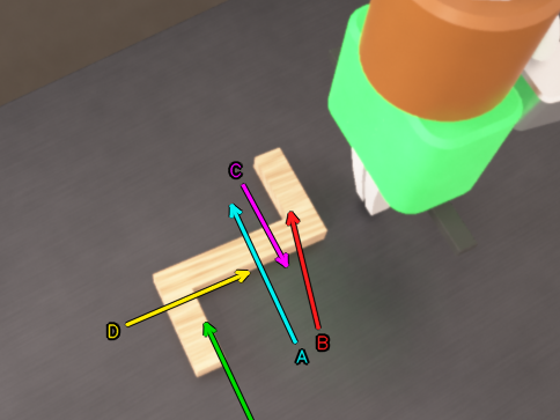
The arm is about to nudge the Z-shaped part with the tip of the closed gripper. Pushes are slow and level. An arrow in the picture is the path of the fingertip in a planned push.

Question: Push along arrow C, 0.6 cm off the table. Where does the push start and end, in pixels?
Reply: From (243, 185) to (286, 265)

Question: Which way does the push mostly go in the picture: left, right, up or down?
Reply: down

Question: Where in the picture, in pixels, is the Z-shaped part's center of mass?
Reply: (240, 256)

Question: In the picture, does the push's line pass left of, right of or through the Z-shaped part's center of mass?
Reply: Right of it

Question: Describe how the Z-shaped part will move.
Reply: It slides, and turns clockwise by about 25° (seen from above).
